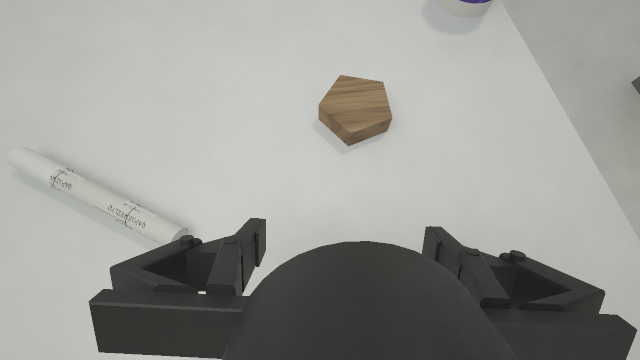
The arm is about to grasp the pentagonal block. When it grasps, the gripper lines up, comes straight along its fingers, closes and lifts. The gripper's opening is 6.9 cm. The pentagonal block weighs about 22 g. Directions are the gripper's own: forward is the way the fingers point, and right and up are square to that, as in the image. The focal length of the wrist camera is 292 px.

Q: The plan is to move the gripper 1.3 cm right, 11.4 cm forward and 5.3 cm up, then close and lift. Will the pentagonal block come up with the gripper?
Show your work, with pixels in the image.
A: Open fingertips: (312, 107) and (402, 110)
Their height above the table: 1.3 cm
Way in: clear.
The fingers overlap it by 1.3 cm from their tips.
Width at the pads: 5.4 cm
Once gripped, the pads press on it head-on.
Weight: about 22 g
Center of mass: (355, 109)
The pads can hold that.
Answer: Yes

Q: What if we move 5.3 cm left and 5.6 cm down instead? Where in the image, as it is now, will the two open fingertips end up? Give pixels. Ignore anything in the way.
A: (160, 332) and (299, 340)
